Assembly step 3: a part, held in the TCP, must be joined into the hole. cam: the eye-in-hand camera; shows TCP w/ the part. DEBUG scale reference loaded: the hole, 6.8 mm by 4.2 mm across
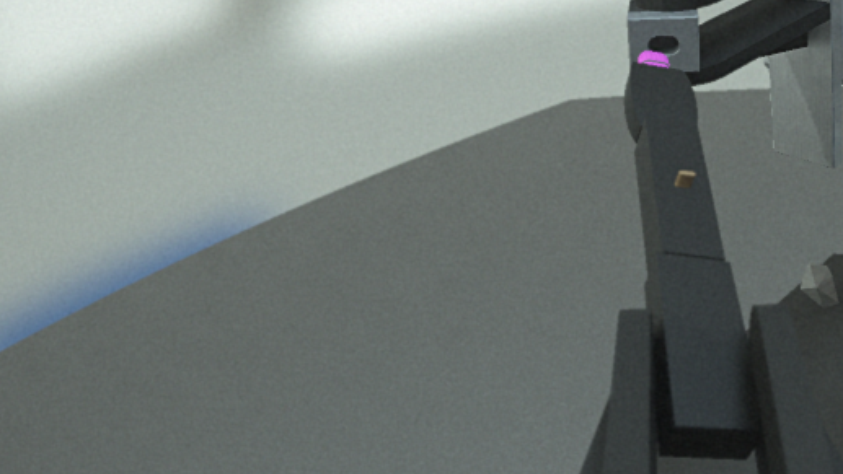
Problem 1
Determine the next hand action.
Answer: Swing the part's tail end 5° left and 16° toward the top of the picture, pivoting on its tip. Twist it 16° counterclockwise, as seen from its tail end. Shift the part 2 mm right and 2 mm toward the top of the picture. Then slide it straight in.

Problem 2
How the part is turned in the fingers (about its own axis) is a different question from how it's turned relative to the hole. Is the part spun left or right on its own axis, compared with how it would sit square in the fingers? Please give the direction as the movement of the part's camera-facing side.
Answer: Right
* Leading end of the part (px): (653, 59)
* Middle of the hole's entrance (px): (663, 45)
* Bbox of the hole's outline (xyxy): [648, 36, 679, 55]

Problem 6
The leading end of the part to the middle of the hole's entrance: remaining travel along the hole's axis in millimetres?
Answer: Hard to tell when looking along the axis: about 0 to 18 mm. A look from the side would settle it.
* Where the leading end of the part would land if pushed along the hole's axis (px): (653, 52)
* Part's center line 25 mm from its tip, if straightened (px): (652, 96)
